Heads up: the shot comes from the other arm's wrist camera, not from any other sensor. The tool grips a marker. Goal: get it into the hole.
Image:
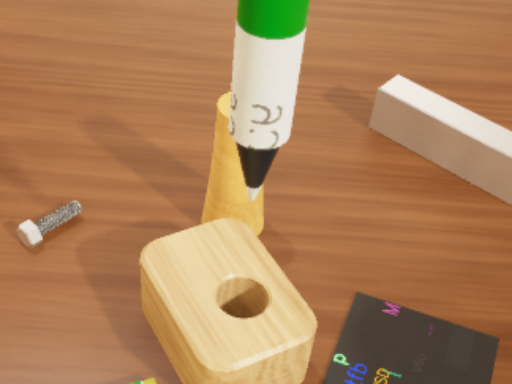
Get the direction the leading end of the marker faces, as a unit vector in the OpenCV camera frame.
[-0.04, 0.66, 0.75]

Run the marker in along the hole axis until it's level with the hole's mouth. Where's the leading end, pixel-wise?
(240, 299)

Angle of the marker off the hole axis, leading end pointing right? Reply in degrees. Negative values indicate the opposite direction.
0.0

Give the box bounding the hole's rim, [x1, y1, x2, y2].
[215, 275, 268, 316]

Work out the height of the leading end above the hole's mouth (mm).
45.3 mm

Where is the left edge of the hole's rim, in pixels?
(215, 292)

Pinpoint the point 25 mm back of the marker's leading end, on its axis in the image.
(259, 128)

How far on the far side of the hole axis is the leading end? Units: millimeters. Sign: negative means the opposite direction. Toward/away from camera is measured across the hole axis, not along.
-2.0

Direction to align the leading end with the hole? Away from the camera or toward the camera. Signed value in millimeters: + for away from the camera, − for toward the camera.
+2.0

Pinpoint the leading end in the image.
(251, 198)
